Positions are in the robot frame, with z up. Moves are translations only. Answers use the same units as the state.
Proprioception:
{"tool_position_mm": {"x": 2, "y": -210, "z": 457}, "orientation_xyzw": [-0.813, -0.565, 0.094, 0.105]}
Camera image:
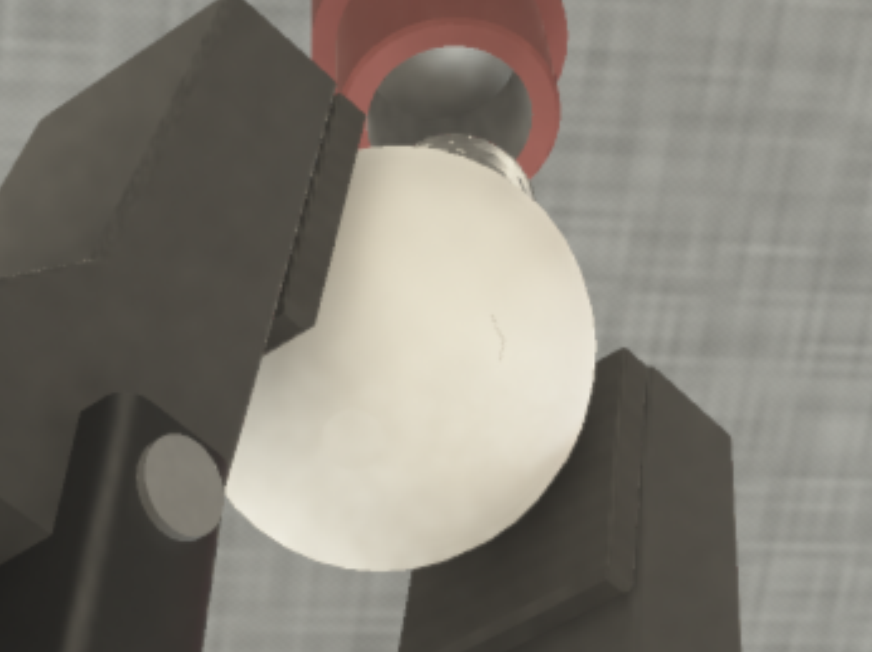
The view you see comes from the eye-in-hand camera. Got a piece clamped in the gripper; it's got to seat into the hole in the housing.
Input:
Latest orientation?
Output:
[-0.813, -0.565, 0.094, 0.105]
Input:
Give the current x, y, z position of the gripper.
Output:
{"x": 2, "y": -210, "z": 457}
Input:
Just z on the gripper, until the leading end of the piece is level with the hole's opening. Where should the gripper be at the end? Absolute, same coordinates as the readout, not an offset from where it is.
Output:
{"x": 2, "y": -210, "z": 444}
